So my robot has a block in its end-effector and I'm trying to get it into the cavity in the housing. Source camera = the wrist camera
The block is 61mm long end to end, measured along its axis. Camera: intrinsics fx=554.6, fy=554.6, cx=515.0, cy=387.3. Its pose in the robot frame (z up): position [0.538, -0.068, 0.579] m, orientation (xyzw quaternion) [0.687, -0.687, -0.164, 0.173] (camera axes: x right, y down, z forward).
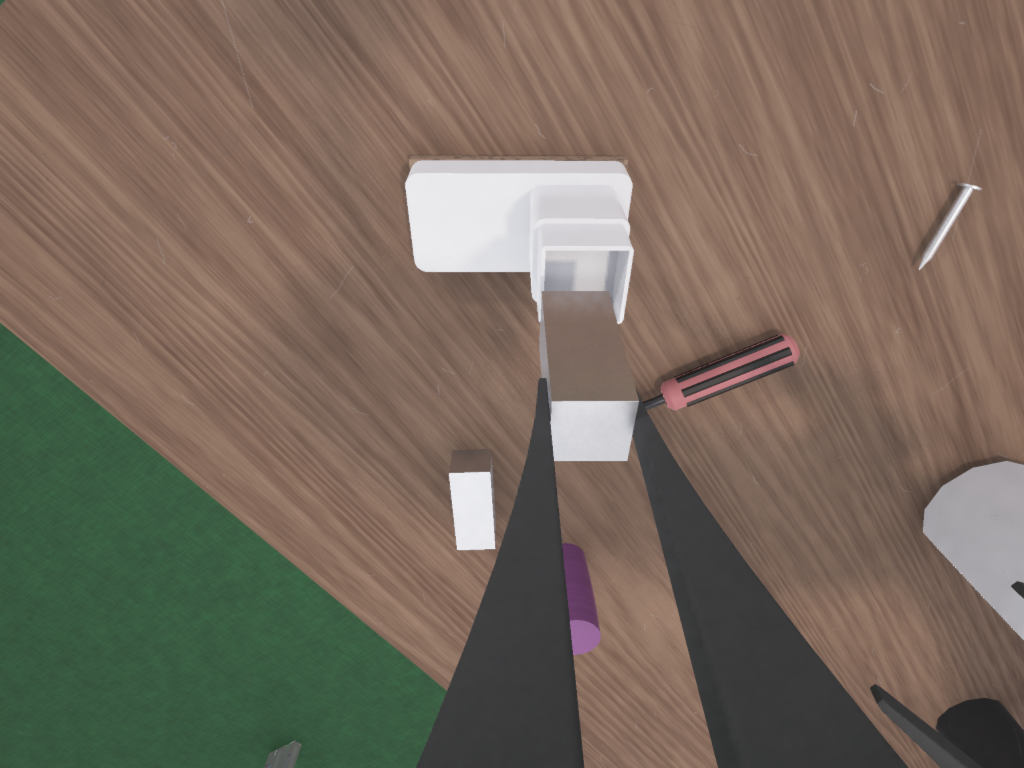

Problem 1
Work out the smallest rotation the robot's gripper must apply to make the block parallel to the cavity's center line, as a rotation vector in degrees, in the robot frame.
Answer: [0, 0, 0]
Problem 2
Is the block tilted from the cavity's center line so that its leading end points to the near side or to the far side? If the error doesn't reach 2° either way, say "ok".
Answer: ok
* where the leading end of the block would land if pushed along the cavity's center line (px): [568, 296]
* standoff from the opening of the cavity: 17 mm
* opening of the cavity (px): [584, 287]
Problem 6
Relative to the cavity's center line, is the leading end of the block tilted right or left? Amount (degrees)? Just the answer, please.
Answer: 0°
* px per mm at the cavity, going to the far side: 2.2
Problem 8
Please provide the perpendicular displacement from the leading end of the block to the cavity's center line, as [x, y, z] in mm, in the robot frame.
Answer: [4.0, -5.8, 0.9]
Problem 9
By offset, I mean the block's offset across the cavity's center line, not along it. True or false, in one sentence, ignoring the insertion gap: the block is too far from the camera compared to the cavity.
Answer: True, it is too far from the camera.
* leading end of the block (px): [572, 319]
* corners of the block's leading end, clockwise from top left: [541, 290], [608, 290], [601, 345], [539, 346]
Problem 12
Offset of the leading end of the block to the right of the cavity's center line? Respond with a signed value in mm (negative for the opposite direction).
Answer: -7
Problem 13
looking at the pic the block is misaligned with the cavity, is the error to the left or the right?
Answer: to the left
